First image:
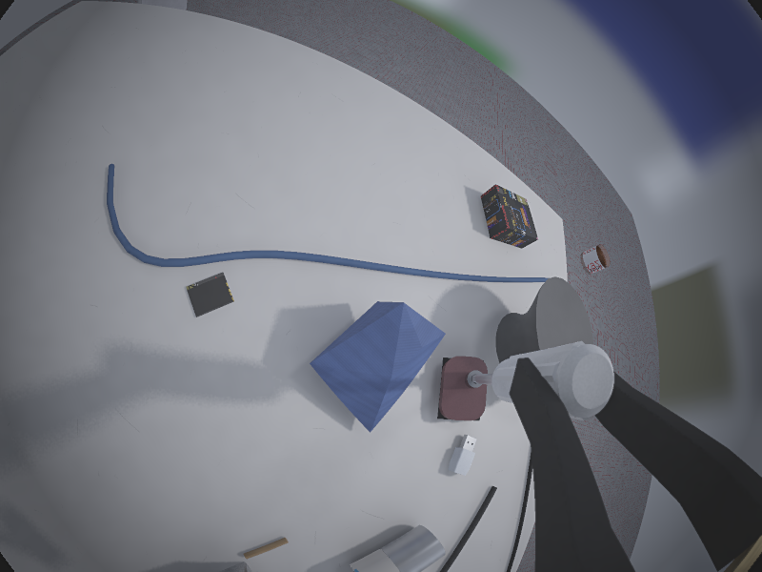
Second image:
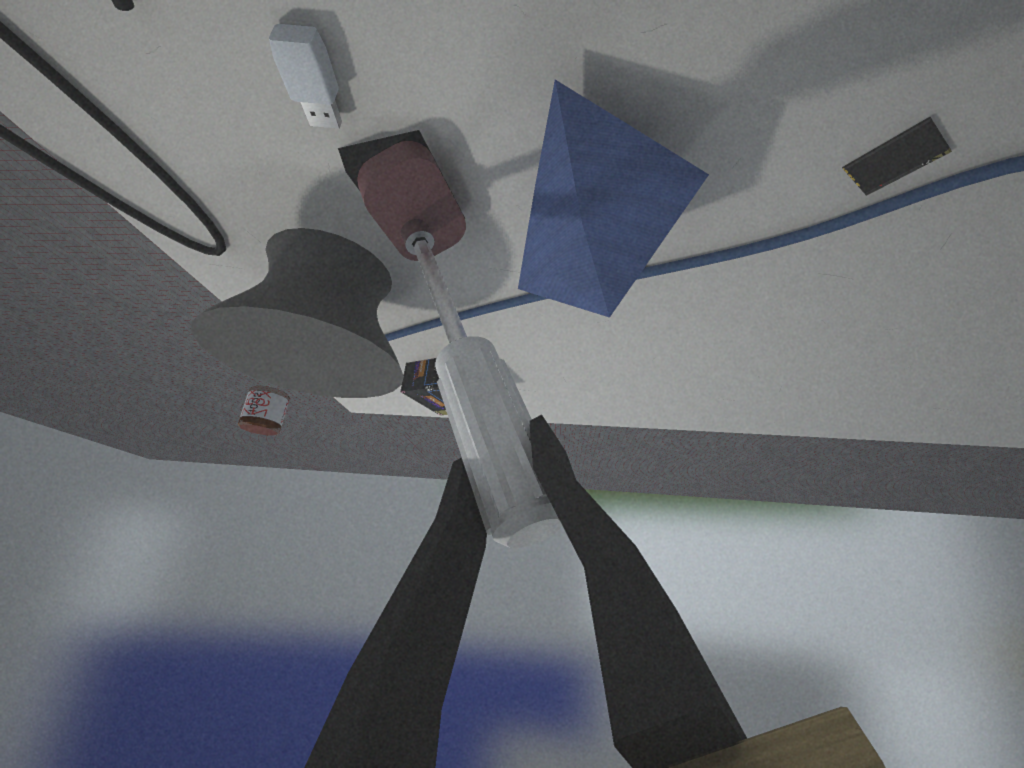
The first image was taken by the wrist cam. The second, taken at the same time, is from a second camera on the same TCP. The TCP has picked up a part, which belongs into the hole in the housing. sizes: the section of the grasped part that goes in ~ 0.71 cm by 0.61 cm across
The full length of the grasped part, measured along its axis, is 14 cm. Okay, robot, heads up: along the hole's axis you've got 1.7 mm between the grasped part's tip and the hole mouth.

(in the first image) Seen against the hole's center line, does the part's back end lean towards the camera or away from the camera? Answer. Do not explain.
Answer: towards

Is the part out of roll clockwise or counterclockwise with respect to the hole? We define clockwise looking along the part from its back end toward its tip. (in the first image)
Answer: counterclockwise

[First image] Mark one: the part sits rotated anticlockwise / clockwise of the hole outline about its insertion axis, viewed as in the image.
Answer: anticlockwise
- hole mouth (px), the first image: [475, 378]
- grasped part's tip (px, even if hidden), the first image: [476, 378]
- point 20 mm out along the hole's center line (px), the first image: [483, 376]
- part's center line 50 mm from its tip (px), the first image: [498, 379]
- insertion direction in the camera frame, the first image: [0.04, 0.40, 0.92]
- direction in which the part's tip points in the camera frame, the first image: [0.07, 0.29, 0.95]
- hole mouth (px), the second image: [420, 243]
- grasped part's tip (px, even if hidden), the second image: [421, 246]
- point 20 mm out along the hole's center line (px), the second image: [432, 273]
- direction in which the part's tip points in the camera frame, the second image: [-0.34, -0.74, 0.58]
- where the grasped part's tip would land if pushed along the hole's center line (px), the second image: [420, 243]
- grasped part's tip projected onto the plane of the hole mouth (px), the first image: [475, 378]
